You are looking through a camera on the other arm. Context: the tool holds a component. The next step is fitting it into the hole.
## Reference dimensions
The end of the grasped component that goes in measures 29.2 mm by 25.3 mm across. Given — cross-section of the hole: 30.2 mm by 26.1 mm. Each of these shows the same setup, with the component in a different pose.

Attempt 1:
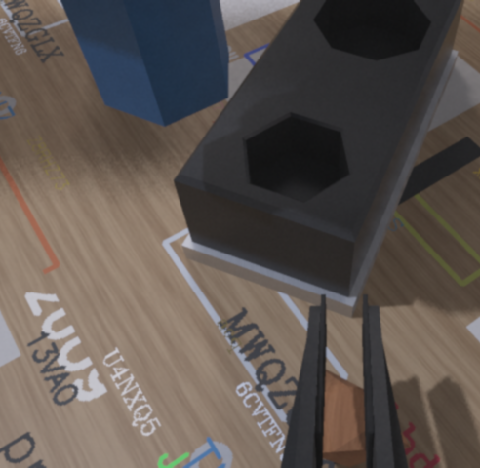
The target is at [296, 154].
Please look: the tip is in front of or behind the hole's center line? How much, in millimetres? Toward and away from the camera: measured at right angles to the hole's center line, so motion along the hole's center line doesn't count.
in front, 1 mm
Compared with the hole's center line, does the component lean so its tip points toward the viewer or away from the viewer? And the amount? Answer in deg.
toward, 1°
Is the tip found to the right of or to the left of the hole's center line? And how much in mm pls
left, 27 mm
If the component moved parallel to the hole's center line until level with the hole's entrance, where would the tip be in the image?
[193, 170]
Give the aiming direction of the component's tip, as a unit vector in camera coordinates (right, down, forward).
[-0.01, 0.57, 0.82]

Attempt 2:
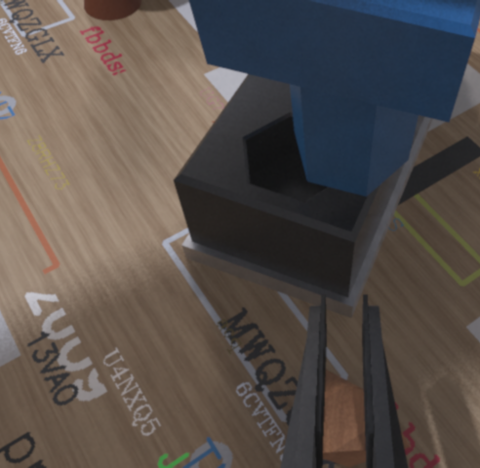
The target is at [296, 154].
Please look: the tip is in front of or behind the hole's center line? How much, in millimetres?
in front, 6 mm
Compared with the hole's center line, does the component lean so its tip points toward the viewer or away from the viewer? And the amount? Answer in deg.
away, 9°
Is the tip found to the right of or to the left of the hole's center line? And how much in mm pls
right, 14 mm
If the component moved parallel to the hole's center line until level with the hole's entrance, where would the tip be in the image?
[348, 172]
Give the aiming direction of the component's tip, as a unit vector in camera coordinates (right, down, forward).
[-0.02, 0.41, 0.91]

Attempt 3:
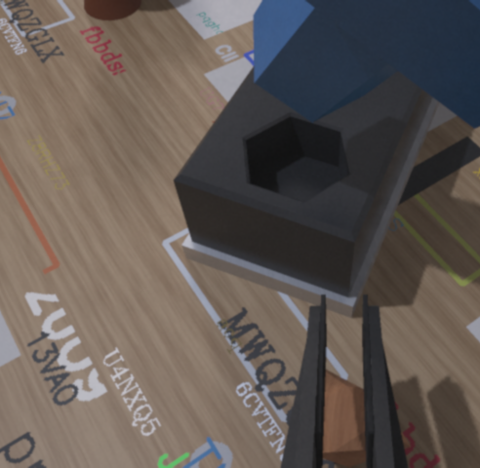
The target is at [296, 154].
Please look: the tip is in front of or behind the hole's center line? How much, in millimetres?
in front, 1 mm
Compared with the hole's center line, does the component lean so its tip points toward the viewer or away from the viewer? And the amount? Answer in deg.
away, 27°
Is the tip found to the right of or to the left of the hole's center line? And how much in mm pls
right, 3 mm
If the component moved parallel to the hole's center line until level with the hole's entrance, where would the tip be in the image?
[308, 158]
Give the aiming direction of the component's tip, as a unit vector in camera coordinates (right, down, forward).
[-0.41, 0.11, 0.91]

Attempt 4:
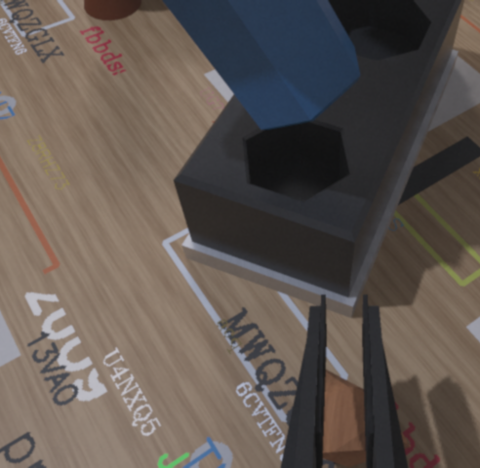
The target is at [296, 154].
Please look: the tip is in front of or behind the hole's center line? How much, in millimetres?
in front, 3 mm
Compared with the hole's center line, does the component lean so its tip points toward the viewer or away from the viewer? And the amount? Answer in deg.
toward, 15°
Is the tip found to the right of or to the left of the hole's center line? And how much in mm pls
right, 4 mm
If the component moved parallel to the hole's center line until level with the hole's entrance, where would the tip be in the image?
[311, 163]
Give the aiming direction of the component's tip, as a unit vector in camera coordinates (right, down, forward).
[0.48, 0.64, 0.60]

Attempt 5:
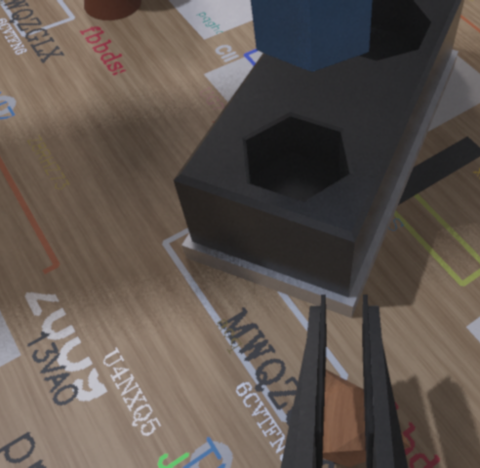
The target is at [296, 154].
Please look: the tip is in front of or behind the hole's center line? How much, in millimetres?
behind, 10 mm
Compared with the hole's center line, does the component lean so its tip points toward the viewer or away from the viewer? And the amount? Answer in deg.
toward, 3°
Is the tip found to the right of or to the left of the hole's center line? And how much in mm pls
right, 4 mm
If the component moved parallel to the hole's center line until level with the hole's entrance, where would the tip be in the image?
[313, 126]
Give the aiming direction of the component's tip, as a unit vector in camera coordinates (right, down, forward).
[-0.02, 0.59, 0.80]

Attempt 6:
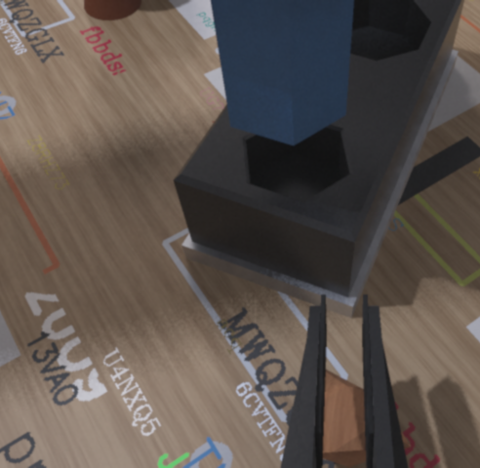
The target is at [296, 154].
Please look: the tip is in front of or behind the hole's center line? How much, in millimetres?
in front, 5 mm
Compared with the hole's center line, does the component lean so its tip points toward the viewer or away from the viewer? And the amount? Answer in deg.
0°
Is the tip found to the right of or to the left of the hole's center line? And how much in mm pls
left, 2 mm
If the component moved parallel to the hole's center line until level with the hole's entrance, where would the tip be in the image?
[288, 170]
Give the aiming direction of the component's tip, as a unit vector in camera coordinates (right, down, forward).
[-0.05, 0.55, 0.83]

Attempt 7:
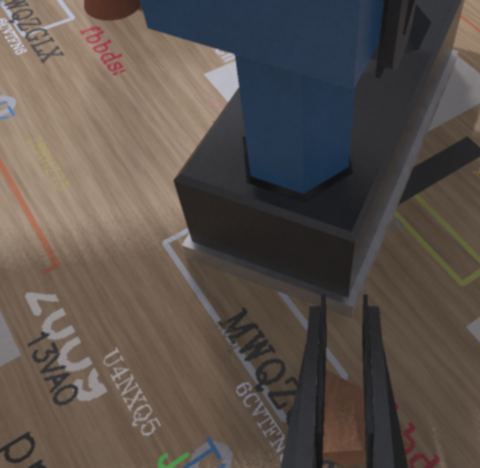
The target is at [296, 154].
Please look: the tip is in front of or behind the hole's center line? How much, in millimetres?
0 mm
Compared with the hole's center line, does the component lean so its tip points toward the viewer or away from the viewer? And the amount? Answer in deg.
0°
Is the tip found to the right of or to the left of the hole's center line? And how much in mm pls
0 mm
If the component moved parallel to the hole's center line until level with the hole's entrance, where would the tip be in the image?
[296, 154]
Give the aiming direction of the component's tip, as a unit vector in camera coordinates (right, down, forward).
[-0.05, 0.55, 0.83]

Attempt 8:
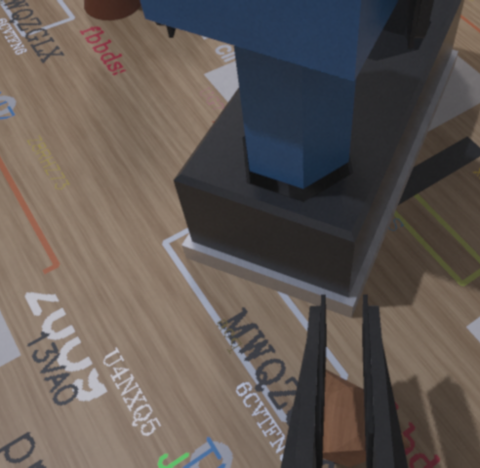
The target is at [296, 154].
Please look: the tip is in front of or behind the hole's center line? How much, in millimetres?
0 mm
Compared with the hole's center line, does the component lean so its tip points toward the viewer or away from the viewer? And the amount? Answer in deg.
0°
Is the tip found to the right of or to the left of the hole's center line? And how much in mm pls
0 mm
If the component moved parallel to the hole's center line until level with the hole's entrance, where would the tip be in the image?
[296, 154]
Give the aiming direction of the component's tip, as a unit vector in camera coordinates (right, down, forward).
[-0.05, 0.55, 0.83]
